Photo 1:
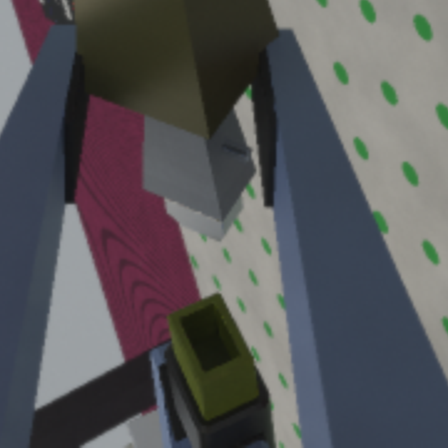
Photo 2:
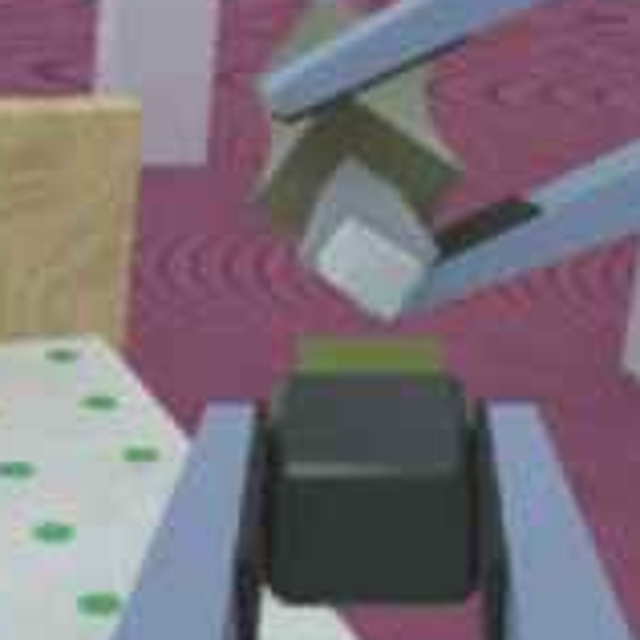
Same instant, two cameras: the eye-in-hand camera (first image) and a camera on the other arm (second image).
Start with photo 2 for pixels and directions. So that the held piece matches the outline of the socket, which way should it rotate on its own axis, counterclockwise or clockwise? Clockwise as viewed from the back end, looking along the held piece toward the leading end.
clockwise
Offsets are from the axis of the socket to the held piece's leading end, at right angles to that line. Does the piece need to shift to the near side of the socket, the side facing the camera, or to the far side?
near
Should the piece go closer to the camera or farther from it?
Closer
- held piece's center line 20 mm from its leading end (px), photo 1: (187, 109)
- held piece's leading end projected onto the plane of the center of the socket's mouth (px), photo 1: (224, 330)
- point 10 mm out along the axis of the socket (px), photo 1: (202, 293)
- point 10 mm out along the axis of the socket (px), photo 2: (371, 329)
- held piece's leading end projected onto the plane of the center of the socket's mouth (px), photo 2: (372, 406)
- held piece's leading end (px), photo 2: (372, 289)
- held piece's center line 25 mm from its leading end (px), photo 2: (359, 196)
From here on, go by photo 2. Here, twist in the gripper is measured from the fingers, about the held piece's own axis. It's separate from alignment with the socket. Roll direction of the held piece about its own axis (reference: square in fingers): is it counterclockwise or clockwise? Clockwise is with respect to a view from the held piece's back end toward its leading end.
clockwise
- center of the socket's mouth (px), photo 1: (209, 336)
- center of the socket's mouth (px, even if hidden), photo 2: (371, 382)
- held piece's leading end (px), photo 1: (207, 224)
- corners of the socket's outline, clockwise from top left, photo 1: (179, 318), (214, 302), (241, 355), (204, 372)
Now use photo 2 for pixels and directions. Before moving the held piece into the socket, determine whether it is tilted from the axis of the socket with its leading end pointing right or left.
right
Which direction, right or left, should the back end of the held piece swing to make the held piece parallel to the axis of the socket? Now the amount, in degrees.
3° right
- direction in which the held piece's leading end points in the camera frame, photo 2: [0.05, 0.32, -0.95]
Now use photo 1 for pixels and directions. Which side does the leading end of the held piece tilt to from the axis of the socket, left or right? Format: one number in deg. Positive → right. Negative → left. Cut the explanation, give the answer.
1
